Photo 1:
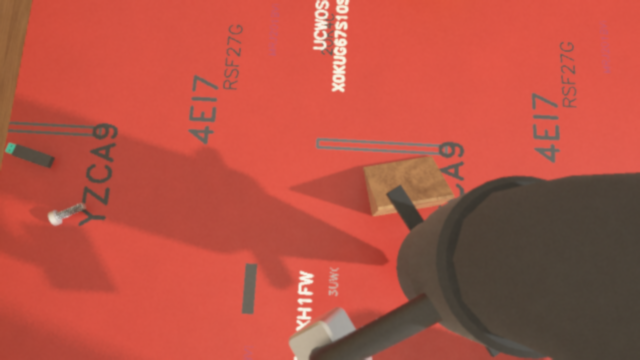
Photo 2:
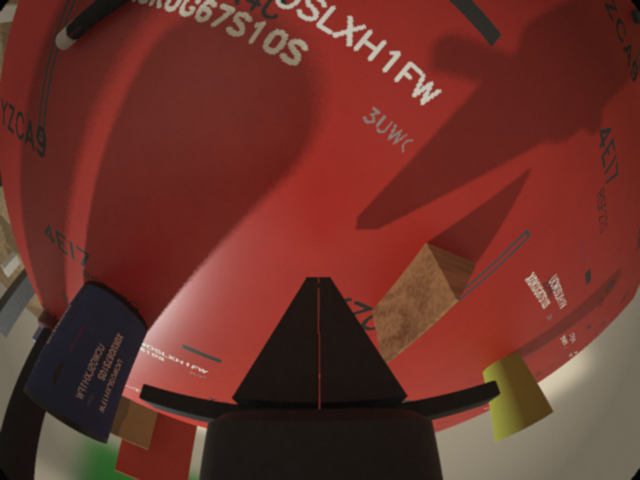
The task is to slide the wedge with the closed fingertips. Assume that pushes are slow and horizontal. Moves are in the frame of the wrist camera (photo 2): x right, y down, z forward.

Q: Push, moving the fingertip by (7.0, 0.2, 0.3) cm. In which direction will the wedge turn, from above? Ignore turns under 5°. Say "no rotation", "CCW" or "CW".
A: CW
